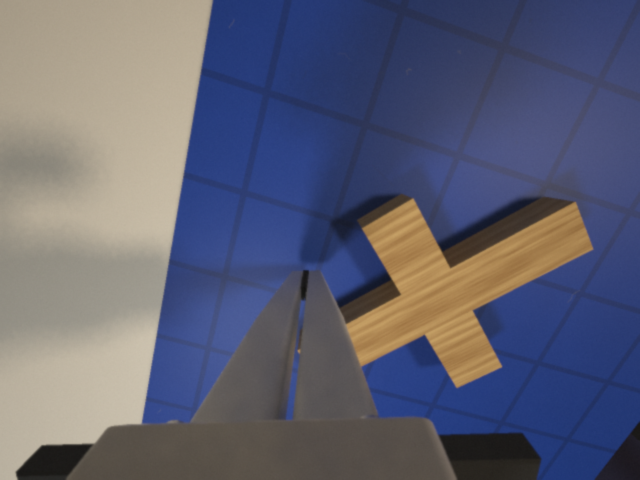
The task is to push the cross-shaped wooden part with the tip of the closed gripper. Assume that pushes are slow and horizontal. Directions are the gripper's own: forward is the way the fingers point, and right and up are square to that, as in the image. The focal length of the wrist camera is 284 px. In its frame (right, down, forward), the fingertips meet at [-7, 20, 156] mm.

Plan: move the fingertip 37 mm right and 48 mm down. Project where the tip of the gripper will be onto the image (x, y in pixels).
[372, 349]

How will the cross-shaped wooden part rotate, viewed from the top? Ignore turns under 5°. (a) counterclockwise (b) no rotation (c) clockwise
a
